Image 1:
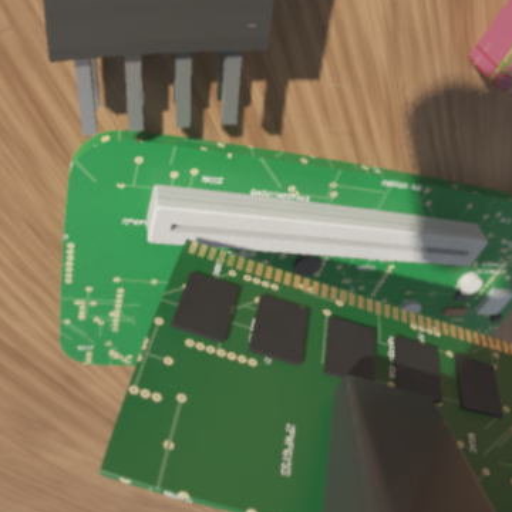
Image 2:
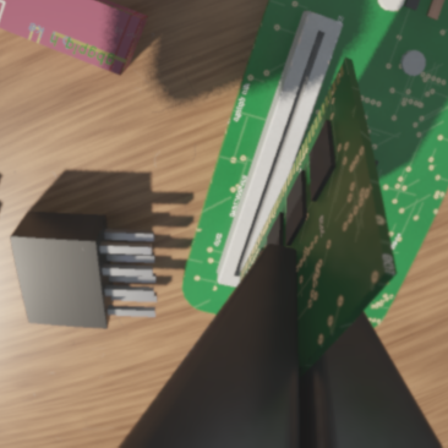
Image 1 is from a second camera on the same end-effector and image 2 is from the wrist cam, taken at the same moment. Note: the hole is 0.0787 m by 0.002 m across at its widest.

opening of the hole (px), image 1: (340, 242)
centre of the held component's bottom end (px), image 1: (364, 299)
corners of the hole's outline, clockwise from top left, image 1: (178, 224), (467, 250), (463, 255), (176, 231)
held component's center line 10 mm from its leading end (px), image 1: (363, 333)
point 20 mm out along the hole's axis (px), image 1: (368, 310)
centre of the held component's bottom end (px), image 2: (284, 188)
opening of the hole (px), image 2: (275, 164)
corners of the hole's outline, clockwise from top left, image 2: (316, 35), (323, 37), (240, 273), (234, 272)
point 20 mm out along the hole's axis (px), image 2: (286, 193)
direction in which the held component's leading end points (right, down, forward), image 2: [0.00, -0.63, 0.77]
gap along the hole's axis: 17.1 mm
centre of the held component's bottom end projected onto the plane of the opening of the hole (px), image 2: (275, 163)
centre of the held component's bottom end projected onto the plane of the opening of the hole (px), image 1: (341, 241)
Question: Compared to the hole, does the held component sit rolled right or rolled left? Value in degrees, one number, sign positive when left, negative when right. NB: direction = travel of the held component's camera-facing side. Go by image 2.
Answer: 1
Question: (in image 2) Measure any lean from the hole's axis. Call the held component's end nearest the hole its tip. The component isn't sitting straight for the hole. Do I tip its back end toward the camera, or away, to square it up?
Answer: Toward
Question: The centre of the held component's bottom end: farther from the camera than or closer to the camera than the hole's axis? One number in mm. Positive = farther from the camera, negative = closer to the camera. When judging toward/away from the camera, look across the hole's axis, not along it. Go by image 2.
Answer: -0.1
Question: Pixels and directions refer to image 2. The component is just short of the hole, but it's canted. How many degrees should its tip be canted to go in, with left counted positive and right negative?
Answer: +15°
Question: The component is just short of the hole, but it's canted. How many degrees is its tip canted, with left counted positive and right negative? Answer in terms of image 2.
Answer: -15°
